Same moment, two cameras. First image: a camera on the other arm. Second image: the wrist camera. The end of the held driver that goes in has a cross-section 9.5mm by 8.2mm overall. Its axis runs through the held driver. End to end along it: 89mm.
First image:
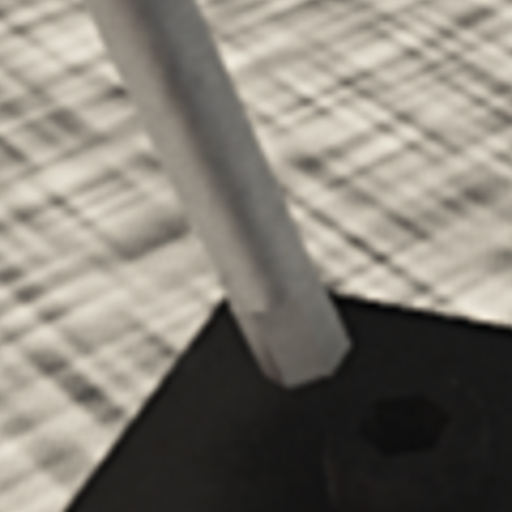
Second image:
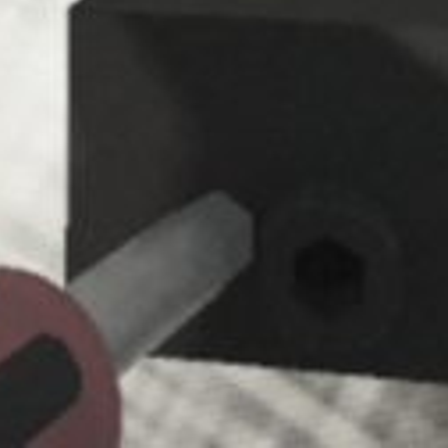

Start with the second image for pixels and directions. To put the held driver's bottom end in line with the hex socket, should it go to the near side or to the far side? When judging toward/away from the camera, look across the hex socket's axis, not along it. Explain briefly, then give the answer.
The second image: leading end at [221, 231], hex socket at [327, 278]
The first image: leading end at [309, 364], hex socket at [403, 424]
Let g be the gap along the axis, d the offset away from the second image's camera, and s the offset to the right in the second image
s ≈ -13.0 mm
In the second image it looks -3.5 mm out along the axis: 0.34 g + 0.94 d + 0.1 s = -3.5
In the first image it looks 7.5 mm out along the axis: 0.75 g - 0.54 d - 0.39 s = 7.5
Solving: g = 1.2 mm, d = -2.8 mm
So: far side
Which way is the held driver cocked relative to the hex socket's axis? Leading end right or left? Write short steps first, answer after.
Leading end at [221, 231]
50 mm back along its center line: [16, 391]
If it were straight, that would be at [168, 432]
The difference has a component of 159.8 px left
At about 11.61 px/mm, that's 159.8 / 11.61 = 13.8 mm
Its back end leans asin(13.8 / 50) = 16° that way, so its leading end points right
So: right
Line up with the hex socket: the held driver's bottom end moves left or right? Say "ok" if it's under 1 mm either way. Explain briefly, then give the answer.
Leading end at [221, 231], hex socket at [327, 278]
Gap along the axis ≈ 1.2 mm
Pushed straight in, it lands at [222, 227]
Its miss has a component of 112.3 px left
Scale that way ≈ 8.61 px/mm
Offset = 112.3 / 8.61 = 13.0 mm
So: right
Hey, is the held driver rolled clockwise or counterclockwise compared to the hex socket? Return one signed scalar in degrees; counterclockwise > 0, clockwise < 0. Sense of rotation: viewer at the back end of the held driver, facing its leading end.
0
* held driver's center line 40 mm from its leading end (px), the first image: [145, 12]
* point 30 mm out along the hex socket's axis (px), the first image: [370, 178]
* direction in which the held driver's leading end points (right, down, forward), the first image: [0.26, 0.75, 0.61]
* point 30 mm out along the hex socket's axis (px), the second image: [322, 394]
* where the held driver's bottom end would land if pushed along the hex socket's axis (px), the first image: [311, 372]
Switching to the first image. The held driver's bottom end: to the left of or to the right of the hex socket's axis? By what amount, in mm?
left, 8.5 mm
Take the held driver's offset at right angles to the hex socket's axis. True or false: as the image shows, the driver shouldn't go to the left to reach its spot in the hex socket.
True
